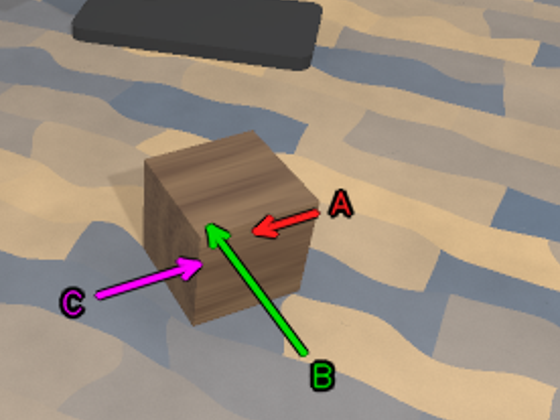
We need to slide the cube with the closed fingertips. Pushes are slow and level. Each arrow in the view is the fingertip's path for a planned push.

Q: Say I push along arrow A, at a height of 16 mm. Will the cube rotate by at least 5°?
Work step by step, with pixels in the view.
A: The push goes from [315, 213] to [256, 231].
In the view, it goes mostly left.
The center of mass is at [223, 226]. Projected to the push's height, it's at [221, 239].
The push's line passes through the center of mass.
Pushing left, through the center of mass, slides it with almost no turn.
Answer: No.
